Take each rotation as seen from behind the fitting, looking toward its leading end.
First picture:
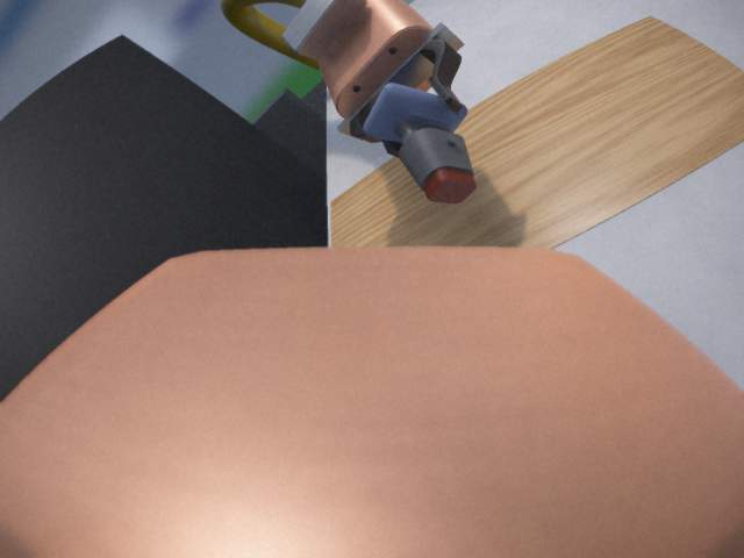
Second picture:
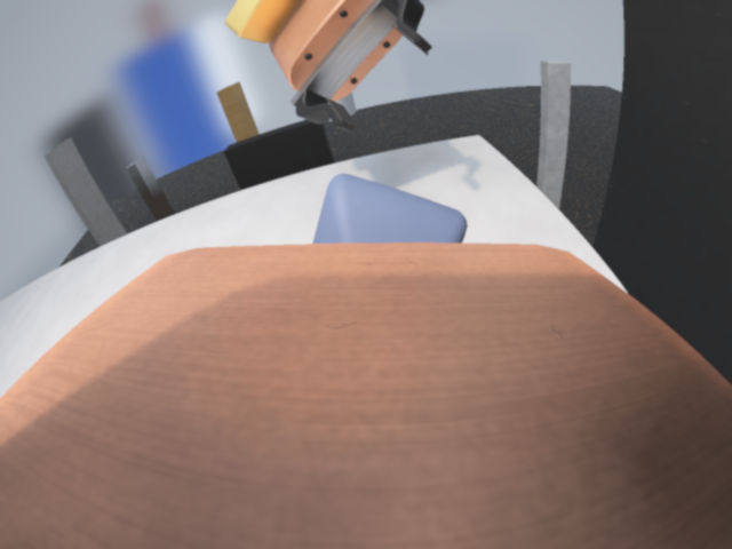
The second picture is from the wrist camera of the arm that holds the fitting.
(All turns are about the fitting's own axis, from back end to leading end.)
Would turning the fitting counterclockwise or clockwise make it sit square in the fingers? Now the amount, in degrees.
counterclockwise, 18 deg
